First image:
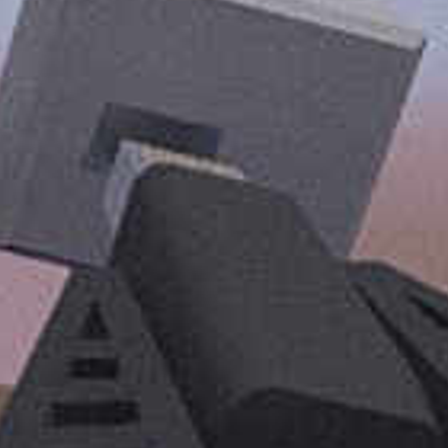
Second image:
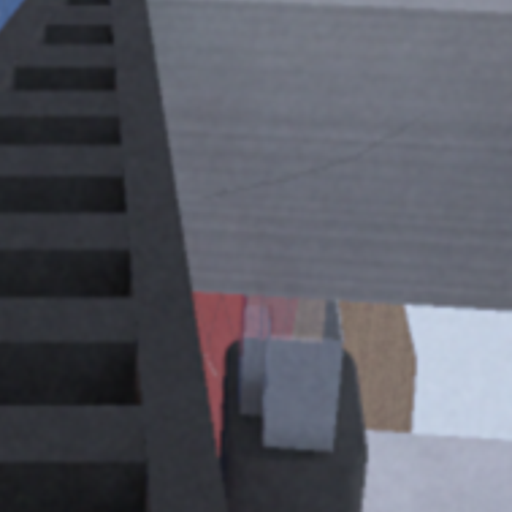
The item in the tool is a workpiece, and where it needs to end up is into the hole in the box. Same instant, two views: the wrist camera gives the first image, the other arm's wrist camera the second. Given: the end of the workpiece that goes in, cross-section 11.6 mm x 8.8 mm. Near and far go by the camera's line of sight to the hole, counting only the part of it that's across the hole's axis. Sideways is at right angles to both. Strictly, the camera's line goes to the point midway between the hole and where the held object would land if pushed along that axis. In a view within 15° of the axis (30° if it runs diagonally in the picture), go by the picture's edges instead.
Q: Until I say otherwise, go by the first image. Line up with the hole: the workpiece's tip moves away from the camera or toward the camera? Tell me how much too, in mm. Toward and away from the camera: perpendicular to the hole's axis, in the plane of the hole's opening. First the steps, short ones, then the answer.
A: The first image: leading end at (170,185), hole at (152,148)
The second image: leading end at (302,285), hole at (309,200)
Let g be the gap along the axis, d the offset away from the first image's camera, and s the offset to the right in the first image
s ≈ 0.0 mm
In the first image it looks 3.8 mm out along the axis: 0.36 g + 0.93 d = 3.8
In the second image it looks 7.7 mm out along the axis: 0.74 g - 0.37 d - 0.57 s = 7.7
Solving: g = 10.4 mm, d = 0.0 mm
Final answer: 0.0 mm
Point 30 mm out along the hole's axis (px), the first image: (210,269)
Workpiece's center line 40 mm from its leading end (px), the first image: (268,394)
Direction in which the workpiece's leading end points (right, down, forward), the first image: [-0.02, -0.24, 0.97]
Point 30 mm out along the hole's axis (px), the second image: (291,430)
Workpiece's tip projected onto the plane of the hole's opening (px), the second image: (309,200)
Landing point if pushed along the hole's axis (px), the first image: (152,148)
